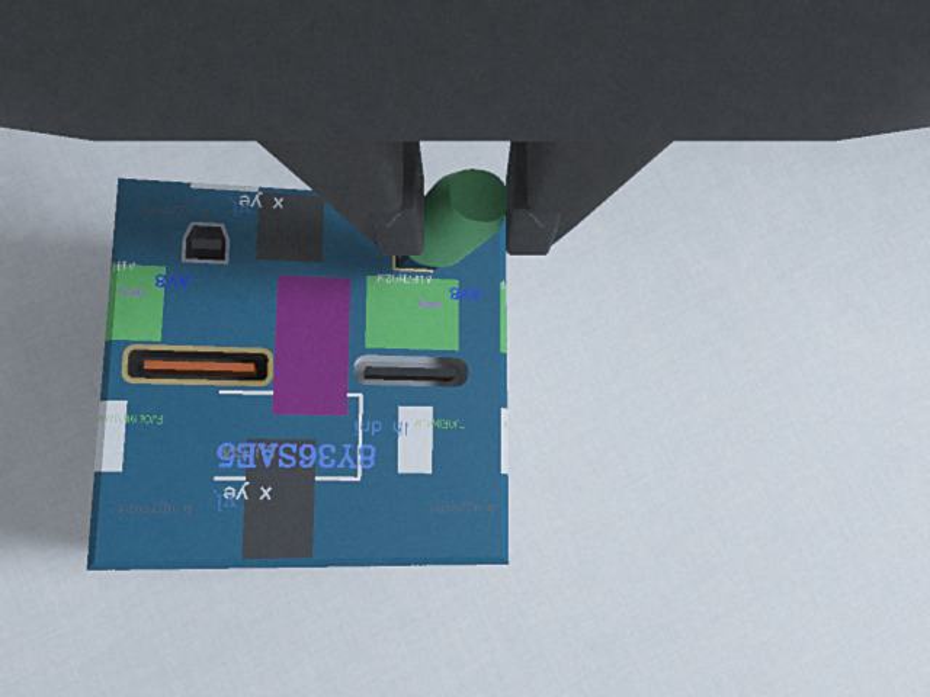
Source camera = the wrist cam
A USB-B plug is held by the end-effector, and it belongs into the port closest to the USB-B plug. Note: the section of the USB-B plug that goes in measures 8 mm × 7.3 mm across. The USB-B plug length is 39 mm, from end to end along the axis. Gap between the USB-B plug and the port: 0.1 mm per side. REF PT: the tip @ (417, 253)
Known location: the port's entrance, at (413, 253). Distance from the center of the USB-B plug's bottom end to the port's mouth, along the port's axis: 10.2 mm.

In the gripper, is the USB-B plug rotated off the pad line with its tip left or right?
Left
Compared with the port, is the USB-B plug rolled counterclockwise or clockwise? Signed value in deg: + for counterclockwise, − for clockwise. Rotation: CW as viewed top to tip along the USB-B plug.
0
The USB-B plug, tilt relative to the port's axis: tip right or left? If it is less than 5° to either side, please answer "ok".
Left
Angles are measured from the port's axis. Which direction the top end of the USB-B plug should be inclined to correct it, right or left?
It should be inclined to the left.
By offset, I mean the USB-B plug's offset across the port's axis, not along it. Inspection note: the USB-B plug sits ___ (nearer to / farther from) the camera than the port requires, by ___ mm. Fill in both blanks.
Nearer to, 2.8 mm
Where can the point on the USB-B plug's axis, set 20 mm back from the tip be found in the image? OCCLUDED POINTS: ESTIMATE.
(446, 226)
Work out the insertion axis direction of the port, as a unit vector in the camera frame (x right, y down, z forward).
[-0.17, 0.17, 0.97]
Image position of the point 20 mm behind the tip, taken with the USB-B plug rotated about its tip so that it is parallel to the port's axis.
(429, 224)
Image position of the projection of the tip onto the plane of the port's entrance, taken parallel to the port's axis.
(412, 265)
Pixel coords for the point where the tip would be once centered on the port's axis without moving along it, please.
(418, 240)
